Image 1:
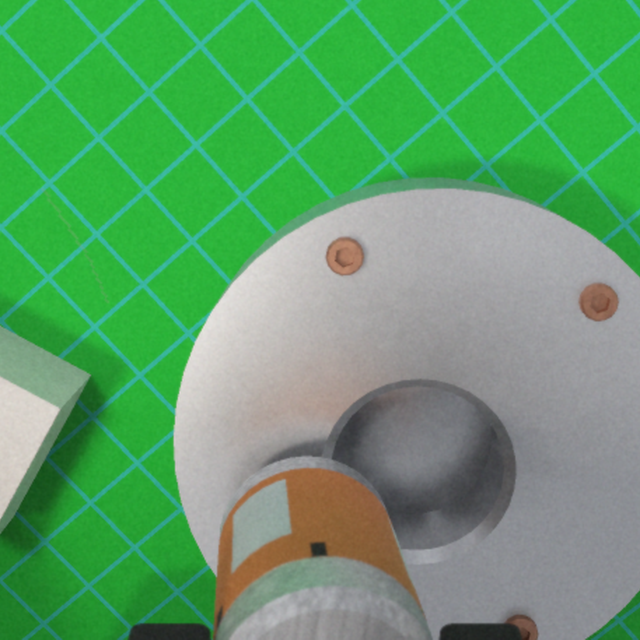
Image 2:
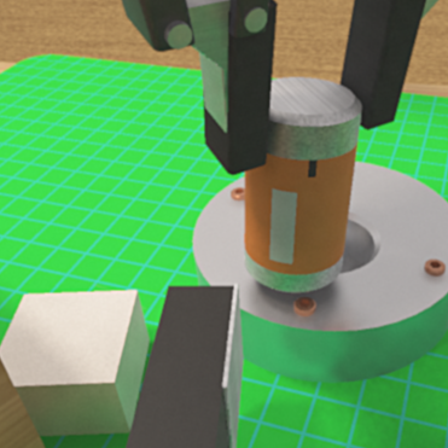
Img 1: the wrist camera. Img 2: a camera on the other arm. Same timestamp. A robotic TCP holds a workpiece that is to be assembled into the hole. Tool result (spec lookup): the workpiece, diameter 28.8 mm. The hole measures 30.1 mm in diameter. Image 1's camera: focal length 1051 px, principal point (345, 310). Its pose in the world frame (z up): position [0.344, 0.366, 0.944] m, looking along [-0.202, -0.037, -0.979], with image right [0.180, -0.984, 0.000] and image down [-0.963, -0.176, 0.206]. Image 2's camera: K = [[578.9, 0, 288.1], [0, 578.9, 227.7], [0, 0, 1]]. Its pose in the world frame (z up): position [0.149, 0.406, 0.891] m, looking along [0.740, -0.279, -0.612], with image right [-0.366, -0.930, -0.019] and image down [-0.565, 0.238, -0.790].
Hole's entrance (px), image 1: (418, 473)
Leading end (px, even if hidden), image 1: (304, 533)
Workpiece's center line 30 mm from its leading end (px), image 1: (316, 615)
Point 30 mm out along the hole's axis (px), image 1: (432, 547)
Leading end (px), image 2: (292, 265)
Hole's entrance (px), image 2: (328, 239)
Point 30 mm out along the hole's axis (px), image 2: (331, 159)
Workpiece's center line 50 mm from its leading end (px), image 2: (303, 105)
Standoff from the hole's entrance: 5 mm
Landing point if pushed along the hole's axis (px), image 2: (293, 277)
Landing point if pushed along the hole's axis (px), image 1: (305, 522)
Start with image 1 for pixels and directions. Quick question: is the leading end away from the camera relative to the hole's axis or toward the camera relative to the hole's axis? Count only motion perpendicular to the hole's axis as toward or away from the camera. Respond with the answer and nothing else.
Away
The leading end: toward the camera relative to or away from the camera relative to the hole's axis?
Away
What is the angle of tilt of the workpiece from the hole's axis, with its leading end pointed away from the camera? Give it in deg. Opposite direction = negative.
1
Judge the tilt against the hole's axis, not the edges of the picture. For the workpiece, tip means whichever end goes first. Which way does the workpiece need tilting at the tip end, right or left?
Right
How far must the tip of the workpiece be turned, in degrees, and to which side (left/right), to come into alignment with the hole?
5 degrees, right
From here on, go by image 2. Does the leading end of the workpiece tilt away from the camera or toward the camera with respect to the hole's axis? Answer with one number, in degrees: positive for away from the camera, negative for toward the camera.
-4
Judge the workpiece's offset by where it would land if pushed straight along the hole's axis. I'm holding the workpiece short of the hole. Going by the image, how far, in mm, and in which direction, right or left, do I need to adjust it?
11 mm, right
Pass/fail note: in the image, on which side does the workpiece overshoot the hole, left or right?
Left
